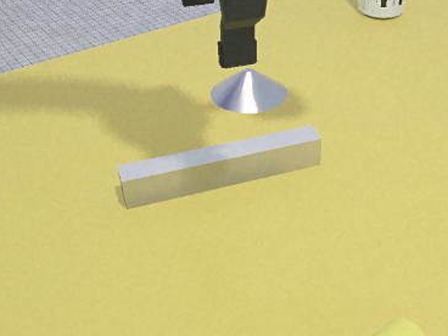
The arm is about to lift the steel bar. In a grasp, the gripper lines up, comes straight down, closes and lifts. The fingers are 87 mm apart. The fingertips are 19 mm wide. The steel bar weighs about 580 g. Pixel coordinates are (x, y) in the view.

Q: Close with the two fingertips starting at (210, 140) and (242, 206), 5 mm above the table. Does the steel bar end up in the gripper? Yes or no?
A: Yes
